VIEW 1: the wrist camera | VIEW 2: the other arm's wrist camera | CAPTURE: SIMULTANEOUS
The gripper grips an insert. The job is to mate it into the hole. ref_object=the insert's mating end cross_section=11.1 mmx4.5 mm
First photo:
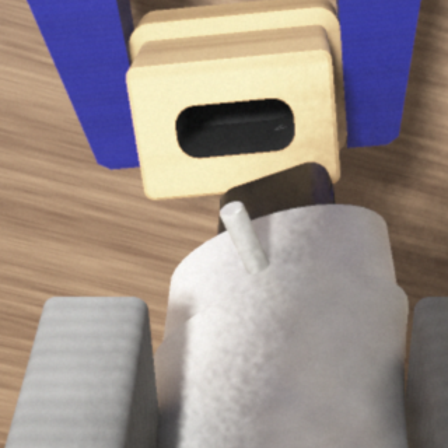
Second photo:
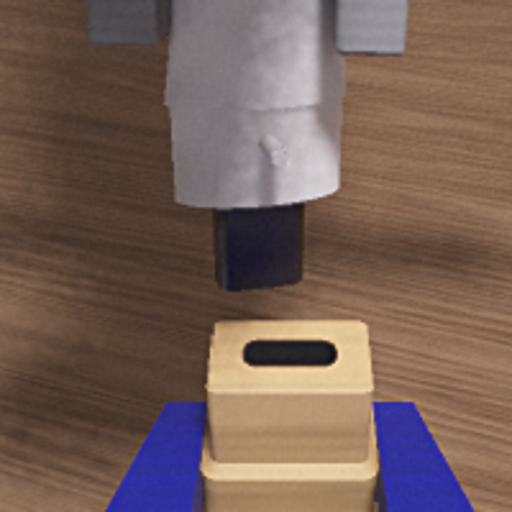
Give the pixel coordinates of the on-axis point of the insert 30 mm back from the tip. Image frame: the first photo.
x=278, y=389
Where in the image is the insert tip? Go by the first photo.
x=276, y=193
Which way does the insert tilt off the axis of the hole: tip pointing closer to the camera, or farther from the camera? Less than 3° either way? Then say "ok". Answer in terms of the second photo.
closer
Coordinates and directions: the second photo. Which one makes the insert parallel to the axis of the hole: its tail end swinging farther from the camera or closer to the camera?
closer
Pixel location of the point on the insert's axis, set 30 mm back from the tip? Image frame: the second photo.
x=256, y=38
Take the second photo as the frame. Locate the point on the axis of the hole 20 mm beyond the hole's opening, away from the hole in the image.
x=289, y=220
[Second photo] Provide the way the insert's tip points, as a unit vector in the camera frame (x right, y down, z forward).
[-0.01, 0.86, 0.51]
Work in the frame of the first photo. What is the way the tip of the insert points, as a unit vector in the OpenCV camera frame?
[-0.01, -0.58, 0.81]
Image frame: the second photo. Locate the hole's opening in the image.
x=289, y=353
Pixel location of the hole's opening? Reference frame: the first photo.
x=235, y=128
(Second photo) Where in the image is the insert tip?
x=259, y=281
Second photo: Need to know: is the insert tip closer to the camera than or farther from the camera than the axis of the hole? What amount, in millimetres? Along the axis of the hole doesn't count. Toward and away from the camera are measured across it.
farther, 4.4 mm
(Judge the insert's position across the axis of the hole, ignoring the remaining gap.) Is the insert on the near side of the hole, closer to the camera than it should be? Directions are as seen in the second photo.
No
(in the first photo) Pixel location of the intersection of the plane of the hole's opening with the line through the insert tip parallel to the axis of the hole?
x=276, y=165
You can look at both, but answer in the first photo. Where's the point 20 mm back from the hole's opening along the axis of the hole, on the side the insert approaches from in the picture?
x=226, y=196
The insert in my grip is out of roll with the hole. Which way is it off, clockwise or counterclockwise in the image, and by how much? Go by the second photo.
Counterclockwise, by 15°.
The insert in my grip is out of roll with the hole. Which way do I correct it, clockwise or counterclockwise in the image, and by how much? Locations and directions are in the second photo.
Clockwise, by 15°.
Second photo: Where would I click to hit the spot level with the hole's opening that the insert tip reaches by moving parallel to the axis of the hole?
x=260, y=332
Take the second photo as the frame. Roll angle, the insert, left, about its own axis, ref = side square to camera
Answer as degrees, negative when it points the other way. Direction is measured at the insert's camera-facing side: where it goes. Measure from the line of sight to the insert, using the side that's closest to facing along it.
-13
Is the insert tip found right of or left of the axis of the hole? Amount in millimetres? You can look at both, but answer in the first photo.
right, 4.5 mm
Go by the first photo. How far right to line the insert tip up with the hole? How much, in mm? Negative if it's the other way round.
-4.5
